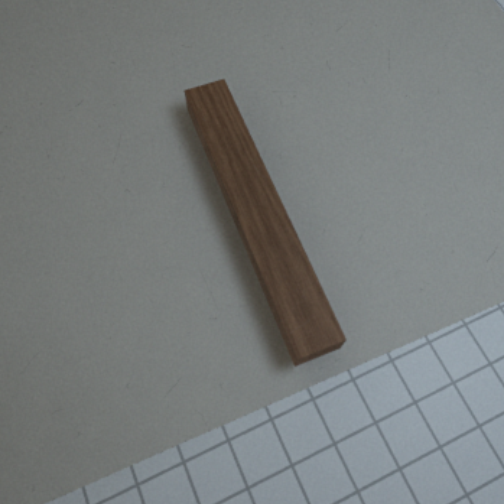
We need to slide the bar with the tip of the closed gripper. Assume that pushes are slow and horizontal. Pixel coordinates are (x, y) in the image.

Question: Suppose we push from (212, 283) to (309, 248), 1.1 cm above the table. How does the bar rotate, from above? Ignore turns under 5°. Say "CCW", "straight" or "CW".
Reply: CCW
